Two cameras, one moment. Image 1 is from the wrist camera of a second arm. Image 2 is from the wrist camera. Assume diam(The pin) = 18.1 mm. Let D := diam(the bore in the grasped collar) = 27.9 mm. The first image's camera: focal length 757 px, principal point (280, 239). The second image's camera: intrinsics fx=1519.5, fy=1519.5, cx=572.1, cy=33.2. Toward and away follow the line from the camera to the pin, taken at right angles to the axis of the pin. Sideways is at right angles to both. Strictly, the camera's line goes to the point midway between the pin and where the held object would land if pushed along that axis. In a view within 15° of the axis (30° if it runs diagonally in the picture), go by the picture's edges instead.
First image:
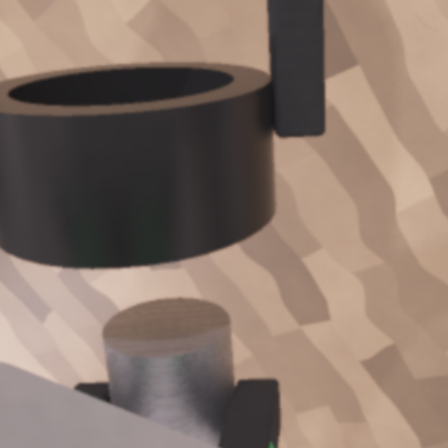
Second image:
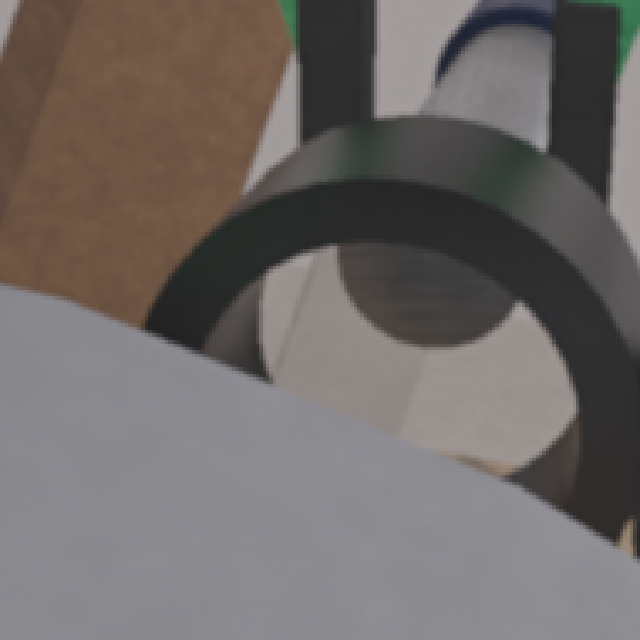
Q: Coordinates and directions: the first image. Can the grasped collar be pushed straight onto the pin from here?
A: Yes. It's lined up and straight, so push it straight on.
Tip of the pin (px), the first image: (166, 325)
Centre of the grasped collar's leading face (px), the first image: (138, 214)
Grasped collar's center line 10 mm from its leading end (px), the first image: (130, 142)
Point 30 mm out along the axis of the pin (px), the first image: (145, 115)
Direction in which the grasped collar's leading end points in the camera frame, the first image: [0.04, 0.93, 0.36]
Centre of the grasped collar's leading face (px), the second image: (426, 332)
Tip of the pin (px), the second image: (432, 257)
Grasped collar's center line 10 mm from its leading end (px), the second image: (403, 384)
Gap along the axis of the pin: 16.5 mm
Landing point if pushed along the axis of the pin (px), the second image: (457, 263)
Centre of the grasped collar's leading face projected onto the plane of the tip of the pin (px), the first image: (150, 324)
